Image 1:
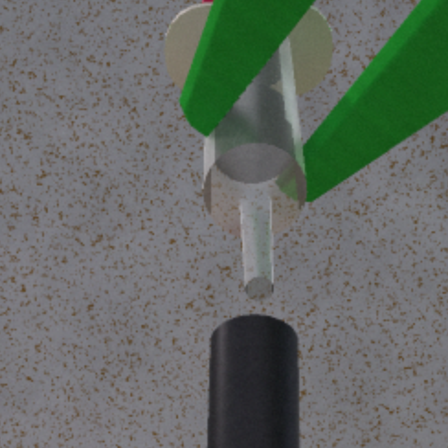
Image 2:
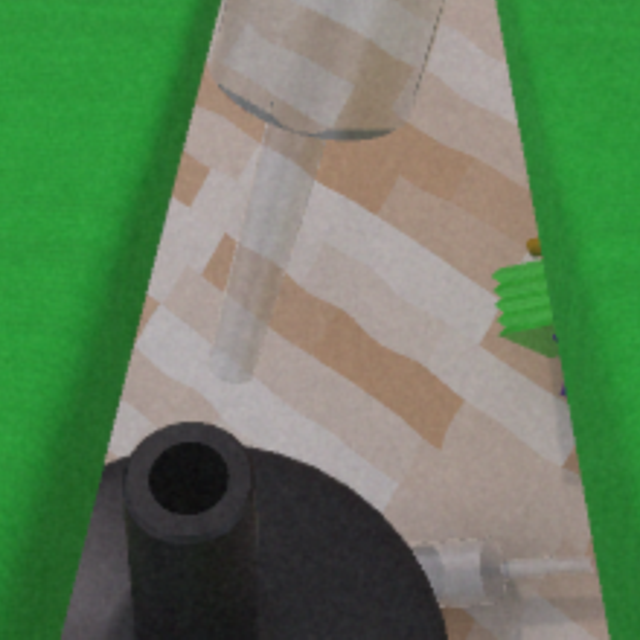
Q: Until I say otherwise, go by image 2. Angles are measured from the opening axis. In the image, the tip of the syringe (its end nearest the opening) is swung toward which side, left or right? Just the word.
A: left
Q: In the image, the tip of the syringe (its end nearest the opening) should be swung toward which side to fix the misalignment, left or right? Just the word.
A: right
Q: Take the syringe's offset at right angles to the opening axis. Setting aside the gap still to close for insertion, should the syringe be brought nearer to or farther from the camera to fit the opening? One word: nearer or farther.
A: nearer
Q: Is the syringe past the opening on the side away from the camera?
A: Yes
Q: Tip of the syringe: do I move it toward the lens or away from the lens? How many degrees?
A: Away from the lens, 13°
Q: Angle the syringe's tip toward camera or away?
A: away
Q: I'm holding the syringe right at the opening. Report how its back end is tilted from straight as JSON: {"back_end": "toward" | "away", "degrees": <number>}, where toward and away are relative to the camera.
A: {"back_end": "away", "degrees": 13}
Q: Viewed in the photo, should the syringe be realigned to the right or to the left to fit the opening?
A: Left
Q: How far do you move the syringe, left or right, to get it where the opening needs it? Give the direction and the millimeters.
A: 3.4 mm left
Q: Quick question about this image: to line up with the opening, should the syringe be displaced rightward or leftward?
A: It should be displaced leftward.
